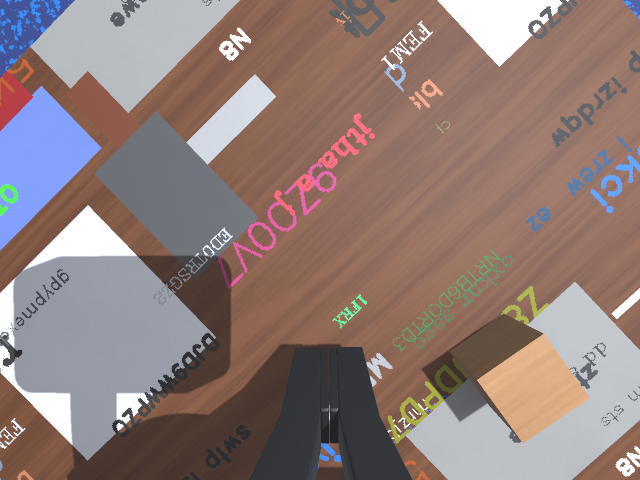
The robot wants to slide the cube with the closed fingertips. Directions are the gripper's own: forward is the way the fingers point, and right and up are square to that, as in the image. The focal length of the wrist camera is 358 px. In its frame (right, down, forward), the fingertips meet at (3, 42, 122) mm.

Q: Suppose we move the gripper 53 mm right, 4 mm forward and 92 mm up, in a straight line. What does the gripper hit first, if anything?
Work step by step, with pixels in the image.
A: Path of the gripper's tip: (328, 363) to (537, 56)
Height above the table: 12 mm to 41 mm
Nothing is in the way.
Answer: Nothing

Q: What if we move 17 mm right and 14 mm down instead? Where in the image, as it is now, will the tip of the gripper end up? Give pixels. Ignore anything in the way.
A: (376, 393)

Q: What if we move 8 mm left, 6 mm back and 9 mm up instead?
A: (303, 353)

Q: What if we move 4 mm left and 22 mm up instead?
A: (316, 308)

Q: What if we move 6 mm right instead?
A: (346, 362)

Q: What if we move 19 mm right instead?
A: (385, 362)

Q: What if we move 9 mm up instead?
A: (328, 342)
